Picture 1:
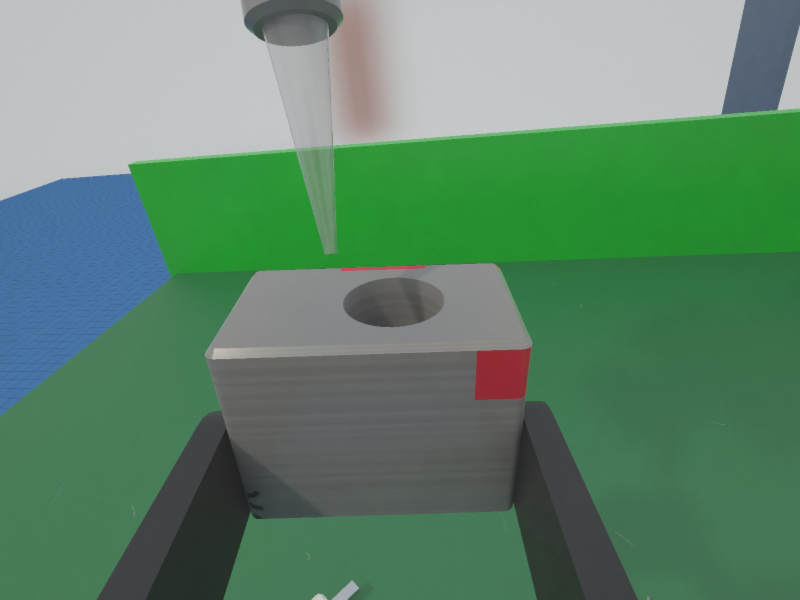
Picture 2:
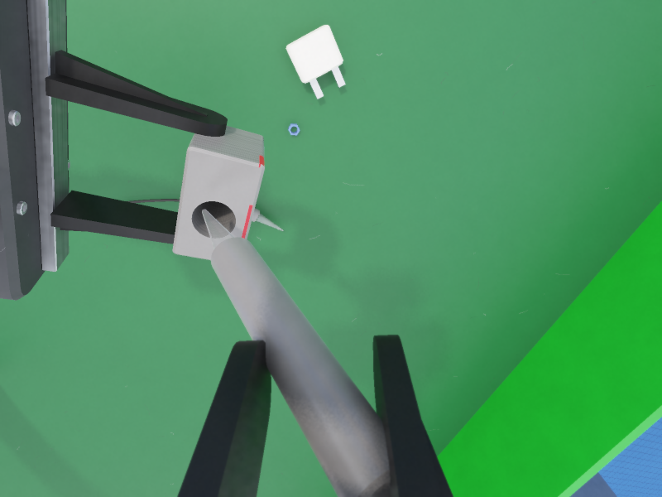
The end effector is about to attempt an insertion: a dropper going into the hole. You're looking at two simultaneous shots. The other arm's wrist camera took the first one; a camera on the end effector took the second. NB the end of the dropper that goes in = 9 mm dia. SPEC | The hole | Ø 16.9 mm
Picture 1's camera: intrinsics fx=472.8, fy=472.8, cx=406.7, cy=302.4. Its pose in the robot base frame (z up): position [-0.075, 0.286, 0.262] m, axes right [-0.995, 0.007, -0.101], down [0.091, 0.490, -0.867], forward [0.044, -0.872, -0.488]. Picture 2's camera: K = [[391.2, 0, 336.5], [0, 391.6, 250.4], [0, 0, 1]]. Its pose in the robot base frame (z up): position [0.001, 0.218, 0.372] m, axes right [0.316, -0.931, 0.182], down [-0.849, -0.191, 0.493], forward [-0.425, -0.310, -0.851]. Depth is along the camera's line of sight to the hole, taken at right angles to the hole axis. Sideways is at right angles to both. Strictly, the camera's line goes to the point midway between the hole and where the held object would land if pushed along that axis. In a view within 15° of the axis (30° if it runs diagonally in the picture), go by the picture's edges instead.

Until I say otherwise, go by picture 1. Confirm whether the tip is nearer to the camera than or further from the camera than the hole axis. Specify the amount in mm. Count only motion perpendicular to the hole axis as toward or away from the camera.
nearer, 3 mm

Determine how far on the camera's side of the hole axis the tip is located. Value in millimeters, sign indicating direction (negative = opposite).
3

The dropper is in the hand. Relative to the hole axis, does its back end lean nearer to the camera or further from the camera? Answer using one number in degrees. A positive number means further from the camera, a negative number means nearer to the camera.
21

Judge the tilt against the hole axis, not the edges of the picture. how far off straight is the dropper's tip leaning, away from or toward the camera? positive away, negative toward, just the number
-21°

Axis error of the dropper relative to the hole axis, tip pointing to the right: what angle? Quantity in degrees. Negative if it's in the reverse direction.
4

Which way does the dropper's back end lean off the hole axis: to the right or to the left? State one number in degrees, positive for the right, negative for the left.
-4

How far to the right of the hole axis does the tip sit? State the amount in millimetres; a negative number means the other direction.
-9

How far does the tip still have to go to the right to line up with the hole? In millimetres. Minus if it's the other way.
9
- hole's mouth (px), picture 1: (393, 300)
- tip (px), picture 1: (331, 253)
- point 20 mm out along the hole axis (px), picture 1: (387, 179)
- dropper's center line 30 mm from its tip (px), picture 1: (297, 38)
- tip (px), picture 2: (204, 211)
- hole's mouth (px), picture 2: (214, 220)
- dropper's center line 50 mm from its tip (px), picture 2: (254, 289)
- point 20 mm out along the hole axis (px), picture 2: (208, 247)
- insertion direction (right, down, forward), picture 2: [-0.16, -0.55, 0.82]
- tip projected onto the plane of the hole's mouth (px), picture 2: (207, 198)
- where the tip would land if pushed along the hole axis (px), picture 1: (338, 313)
